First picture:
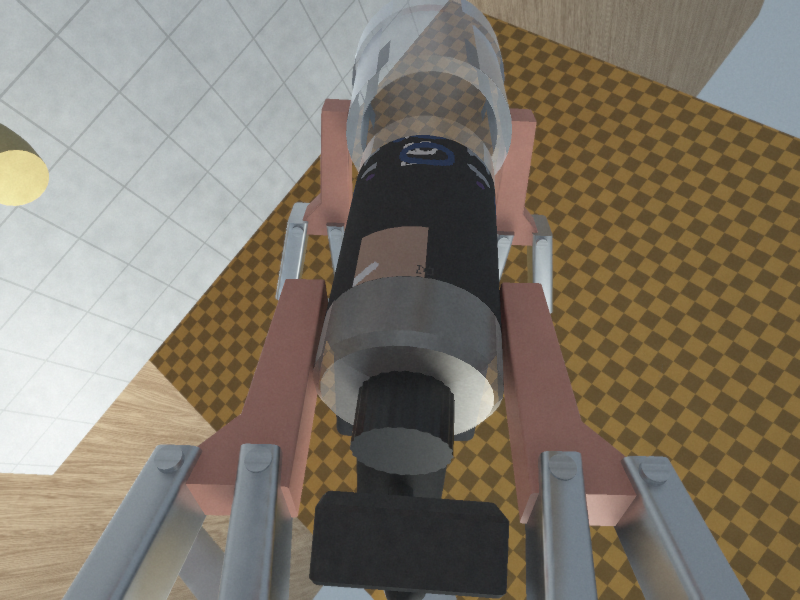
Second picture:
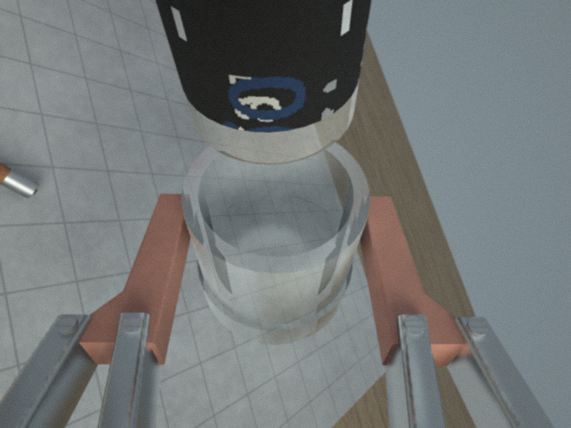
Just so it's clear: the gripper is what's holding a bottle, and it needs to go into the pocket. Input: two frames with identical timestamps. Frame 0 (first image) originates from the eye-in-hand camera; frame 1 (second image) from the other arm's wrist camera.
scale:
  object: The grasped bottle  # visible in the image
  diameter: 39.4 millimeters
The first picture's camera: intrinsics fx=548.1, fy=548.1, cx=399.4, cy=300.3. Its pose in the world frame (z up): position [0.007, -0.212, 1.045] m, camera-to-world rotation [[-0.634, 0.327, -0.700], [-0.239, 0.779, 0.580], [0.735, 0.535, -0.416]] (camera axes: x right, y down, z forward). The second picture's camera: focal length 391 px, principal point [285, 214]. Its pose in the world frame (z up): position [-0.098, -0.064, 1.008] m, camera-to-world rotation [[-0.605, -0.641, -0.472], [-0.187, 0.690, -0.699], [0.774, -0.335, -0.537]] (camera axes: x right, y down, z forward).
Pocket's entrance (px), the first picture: [428, 138]
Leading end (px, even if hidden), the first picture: [426, 172]
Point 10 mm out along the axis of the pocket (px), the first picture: [428, 154]
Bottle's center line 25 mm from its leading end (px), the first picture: [421, 227]
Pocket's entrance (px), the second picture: [276, 188]
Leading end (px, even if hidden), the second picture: [273, 108]
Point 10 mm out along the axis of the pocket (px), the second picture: [276, 166]
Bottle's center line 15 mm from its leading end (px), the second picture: [269, 54]
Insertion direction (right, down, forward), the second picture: [-0.03, 0.58, 0.82]
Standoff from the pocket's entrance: 26.6 mm
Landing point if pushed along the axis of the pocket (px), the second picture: [273, 178]
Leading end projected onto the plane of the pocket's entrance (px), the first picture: [426, 127]
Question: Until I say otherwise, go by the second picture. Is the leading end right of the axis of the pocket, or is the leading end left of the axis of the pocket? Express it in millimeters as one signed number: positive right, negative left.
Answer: -1.0
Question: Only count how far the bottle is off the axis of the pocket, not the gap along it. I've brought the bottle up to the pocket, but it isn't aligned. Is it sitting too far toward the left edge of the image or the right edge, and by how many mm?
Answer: The left edge, 1.0 mm
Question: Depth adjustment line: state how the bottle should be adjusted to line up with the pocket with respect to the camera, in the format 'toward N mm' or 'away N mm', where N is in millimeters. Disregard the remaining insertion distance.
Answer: toward 4.0 mm
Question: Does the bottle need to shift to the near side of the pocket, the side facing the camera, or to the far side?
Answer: near
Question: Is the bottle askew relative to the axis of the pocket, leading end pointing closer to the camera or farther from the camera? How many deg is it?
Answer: 2.5° farther
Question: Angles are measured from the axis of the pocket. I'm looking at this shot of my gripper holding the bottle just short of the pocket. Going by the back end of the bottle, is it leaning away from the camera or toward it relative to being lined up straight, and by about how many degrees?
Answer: Toward the camera, 2.5°
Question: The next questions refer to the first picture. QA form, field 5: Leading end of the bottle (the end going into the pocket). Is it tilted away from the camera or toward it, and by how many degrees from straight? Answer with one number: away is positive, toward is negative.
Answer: -2.3°
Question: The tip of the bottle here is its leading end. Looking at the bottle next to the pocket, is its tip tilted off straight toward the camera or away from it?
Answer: Its tip is tilted off toward the camera.
